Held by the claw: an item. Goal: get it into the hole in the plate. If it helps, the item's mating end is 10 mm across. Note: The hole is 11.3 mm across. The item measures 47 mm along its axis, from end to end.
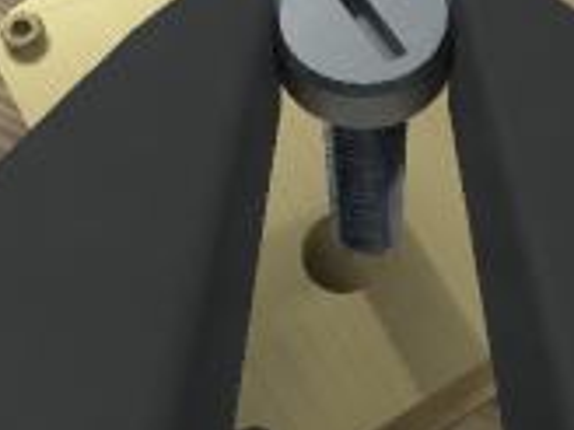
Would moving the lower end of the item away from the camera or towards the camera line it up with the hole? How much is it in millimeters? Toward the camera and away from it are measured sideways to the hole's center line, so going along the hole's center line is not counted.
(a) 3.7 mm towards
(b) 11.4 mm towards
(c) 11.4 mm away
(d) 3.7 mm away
a
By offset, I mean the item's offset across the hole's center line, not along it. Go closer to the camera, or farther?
Closer.
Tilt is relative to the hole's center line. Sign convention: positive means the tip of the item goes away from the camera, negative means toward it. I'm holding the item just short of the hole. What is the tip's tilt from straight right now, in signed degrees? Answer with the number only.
-5.4
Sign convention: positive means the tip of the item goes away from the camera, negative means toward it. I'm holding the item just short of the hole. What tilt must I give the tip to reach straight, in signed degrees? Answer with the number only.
5.4
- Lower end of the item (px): (366, 223)
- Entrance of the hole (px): (343, 252)
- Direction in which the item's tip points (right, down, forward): [0.02, 0.58, 0.81]
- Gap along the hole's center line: 0.6 mm
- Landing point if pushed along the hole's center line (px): (366, 225)
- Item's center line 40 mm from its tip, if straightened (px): (365, 85)
